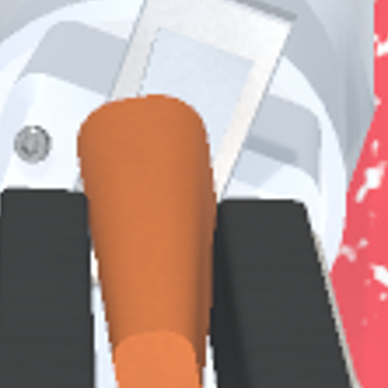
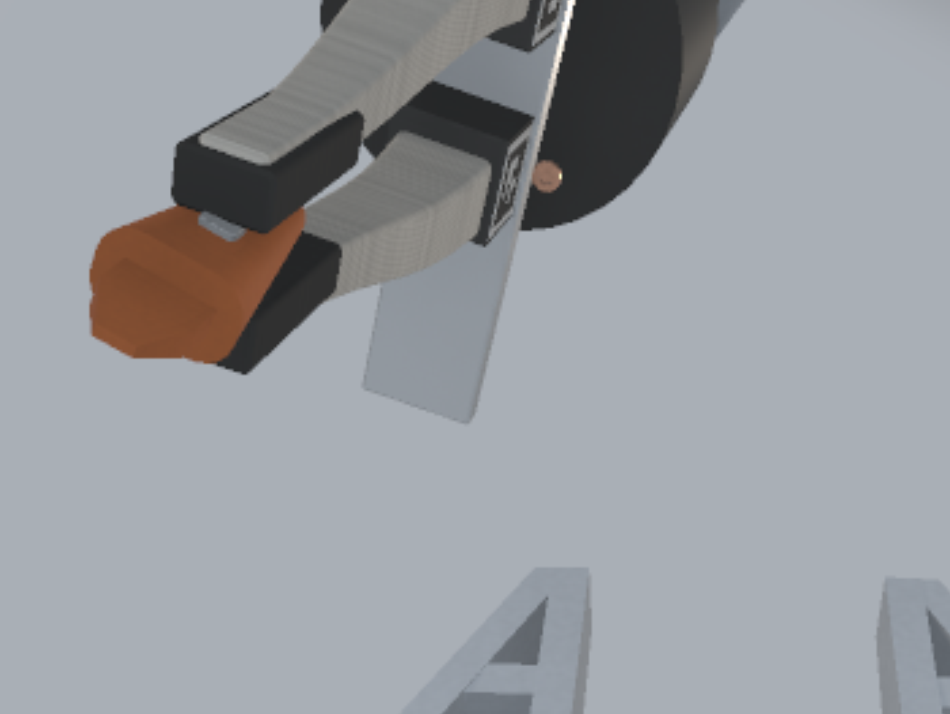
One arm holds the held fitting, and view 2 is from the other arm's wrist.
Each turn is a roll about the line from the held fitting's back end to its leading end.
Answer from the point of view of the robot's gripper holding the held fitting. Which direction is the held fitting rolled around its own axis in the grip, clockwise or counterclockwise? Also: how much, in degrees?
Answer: Counterclockwise, 13.2°
